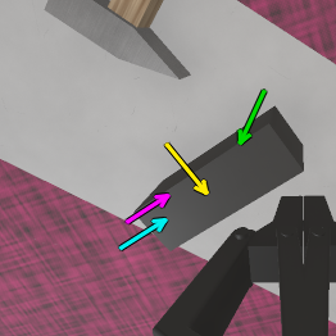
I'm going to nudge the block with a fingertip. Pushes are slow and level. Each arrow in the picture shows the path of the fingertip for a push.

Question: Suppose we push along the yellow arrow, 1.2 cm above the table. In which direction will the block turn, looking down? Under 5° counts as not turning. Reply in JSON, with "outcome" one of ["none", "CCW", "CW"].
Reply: {"outcome": "CCW"}
